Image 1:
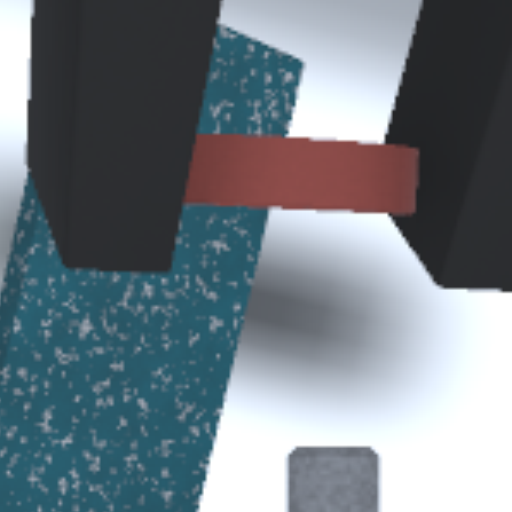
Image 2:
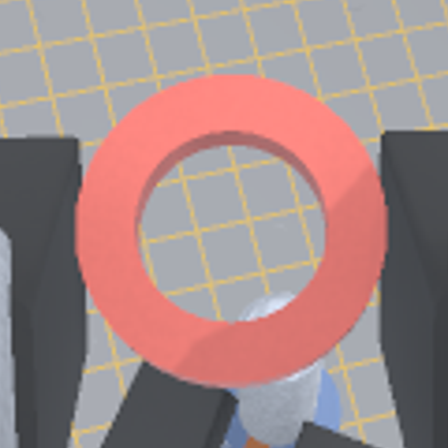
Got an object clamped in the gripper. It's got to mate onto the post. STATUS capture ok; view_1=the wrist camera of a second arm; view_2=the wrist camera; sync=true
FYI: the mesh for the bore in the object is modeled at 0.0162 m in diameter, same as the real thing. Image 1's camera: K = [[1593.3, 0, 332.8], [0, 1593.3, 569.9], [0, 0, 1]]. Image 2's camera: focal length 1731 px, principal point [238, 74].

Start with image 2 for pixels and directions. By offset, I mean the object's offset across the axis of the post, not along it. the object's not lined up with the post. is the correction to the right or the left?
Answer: to the right
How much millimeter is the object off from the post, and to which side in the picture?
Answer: 4.5 mm to the left
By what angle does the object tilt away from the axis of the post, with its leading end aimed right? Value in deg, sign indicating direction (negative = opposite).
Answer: 0
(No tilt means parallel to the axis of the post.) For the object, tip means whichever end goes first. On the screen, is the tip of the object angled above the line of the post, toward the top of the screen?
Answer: Yes
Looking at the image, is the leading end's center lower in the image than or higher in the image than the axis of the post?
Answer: higher
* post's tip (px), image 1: [333, 446]
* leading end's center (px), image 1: [278, 207]
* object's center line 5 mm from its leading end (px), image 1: [280, 153]
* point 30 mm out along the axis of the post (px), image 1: [333, 127]
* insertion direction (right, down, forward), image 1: [0.00, 1.00, 0.08]
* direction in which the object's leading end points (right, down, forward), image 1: [-0.05, 0.98, 0.21]
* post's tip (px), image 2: [280, 334]
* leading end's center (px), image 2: [232, 236]
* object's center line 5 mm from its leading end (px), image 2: [231, 227]
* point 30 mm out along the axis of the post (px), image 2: [285, 243]
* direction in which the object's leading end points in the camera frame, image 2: [0.01, 0.25, 0.97]
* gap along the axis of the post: 22.7 mm
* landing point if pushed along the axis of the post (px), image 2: [235, 305]
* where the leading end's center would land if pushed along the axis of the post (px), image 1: [279, 446]
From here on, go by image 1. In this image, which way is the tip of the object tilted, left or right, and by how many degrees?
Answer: Left, 3 degrees
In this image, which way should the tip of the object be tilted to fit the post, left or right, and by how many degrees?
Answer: Right, 3 degrees
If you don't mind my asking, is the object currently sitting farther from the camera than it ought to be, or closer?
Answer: farther
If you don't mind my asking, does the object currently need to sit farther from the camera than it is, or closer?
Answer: closer
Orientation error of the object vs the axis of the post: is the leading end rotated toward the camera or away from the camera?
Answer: away
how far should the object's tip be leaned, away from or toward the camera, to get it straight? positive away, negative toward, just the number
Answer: -8°
